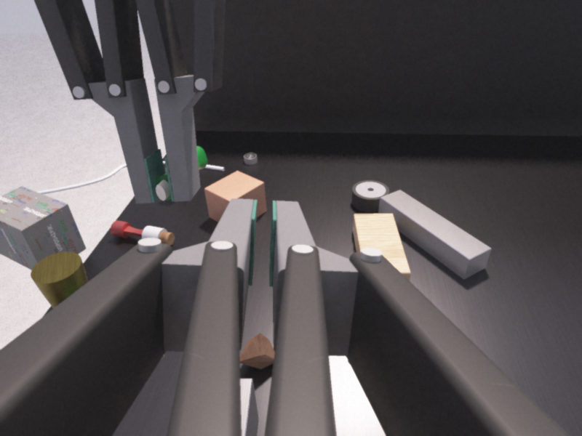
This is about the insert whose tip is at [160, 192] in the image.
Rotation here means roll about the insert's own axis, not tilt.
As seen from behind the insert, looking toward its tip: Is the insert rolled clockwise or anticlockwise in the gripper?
Clockwise
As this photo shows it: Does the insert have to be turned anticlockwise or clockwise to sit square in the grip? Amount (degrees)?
Clockwise, 11°
